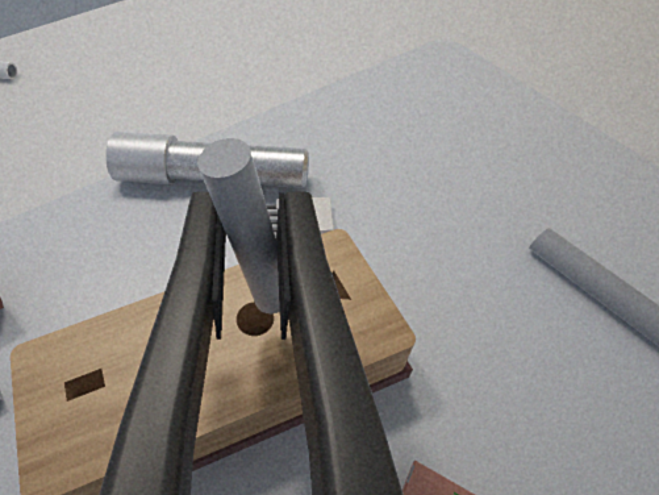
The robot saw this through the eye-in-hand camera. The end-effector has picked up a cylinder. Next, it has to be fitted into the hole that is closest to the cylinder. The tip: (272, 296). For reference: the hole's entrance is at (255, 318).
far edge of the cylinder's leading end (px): (270, 280)
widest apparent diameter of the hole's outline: 38 px
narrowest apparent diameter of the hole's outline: 34 px
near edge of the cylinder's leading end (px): (274, 313)
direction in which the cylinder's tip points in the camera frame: [0.21, 0.60, 0.77]
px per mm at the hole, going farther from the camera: 2.4
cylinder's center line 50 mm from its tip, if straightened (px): (265, 199)
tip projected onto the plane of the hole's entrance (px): (274, 324)

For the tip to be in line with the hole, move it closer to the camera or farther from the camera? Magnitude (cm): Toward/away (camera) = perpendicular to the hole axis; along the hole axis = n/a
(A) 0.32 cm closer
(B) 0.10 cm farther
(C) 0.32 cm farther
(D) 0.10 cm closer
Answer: C

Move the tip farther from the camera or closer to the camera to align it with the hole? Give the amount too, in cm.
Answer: farther, 0.32 cm
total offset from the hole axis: 0.78 cm
